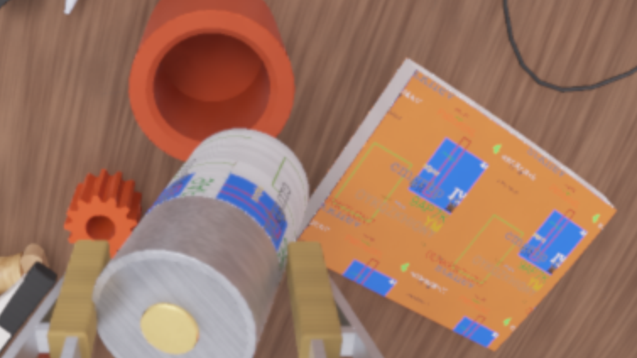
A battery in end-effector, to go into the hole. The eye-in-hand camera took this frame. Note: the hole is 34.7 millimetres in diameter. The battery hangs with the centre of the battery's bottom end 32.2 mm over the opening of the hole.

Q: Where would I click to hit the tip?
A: (246, 187)
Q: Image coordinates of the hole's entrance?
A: (211, 91)
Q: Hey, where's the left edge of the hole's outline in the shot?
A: (152, 94)
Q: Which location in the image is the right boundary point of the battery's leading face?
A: (308, 192)
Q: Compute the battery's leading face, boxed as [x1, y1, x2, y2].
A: [186, 128, 308, 242]
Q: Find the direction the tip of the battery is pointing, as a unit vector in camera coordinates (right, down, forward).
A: [0.30, -0.48, 0.82]
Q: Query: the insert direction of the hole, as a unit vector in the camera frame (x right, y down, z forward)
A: [0.03, -0.52, 0.86]
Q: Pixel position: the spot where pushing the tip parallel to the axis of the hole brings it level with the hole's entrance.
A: (241, 139)
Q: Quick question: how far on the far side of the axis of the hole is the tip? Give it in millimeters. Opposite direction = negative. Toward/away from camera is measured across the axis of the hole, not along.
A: 15.6
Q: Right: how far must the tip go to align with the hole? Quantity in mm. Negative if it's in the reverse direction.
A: -8.2
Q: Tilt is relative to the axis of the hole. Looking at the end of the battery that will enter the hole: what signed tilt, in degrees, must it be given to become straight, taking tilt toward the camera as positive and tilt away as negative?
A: 2°
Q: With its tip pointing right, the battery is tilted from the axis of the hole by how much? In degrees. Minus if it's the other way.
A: 16
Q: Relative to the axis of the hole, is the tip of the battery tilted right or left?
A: Right
